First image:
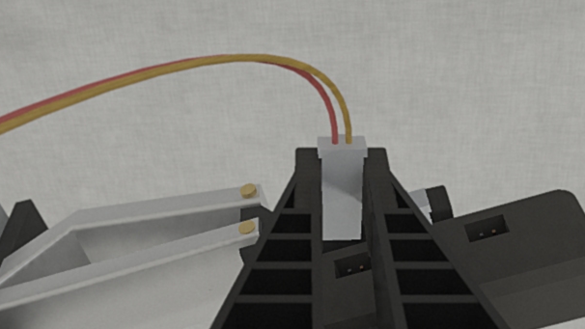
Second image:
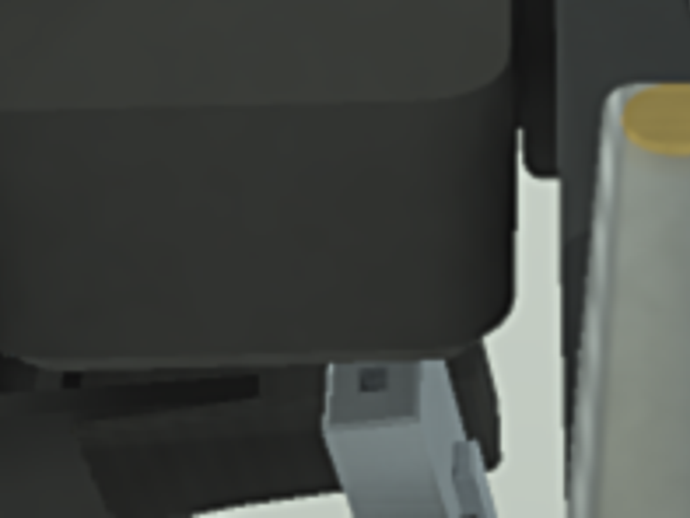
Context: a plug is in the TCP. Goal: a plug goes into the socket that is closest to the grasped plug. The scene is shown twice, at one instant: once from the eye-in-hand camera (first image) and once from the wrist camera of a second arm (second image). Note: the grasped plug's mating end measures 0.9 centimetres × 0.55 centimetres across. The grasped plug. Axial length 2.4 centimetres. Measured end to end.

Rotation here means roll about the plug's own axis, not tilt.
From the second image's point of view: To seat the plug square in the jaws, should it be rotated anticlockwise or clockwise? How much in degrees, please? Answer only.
Anticlockwise, 2°
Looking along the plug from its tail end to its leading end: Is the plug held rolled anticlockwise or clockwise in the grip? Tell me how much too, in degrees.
Anticlockwise, 2°
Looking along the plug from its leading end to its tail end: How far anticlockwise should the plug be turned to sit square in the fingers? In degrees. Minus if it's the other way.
+2
